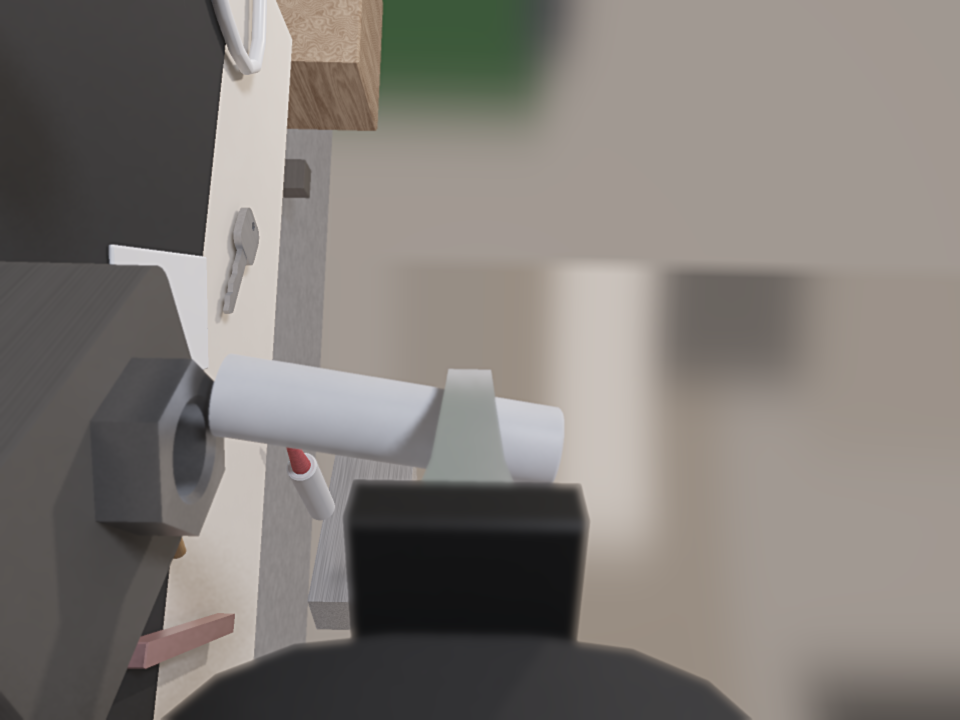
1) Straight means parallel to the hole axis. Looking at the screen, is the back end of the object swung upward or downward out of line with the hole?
downward
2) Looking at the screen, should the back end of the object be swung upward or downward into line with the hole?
upward
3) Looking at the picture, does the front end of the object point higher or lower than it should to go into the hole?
higher
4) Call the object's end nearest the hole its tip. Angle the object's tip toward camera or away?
away
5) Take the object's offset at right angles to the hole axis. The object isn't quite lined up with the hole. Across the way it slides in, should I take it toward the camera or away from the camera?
toward
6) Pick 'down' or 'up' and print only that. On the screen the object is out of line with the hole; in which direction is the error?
up
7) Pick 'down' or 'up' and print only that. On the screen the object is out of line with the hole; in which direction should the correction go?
down
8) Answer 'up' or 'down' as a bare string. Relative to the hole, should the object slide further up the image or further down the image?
down
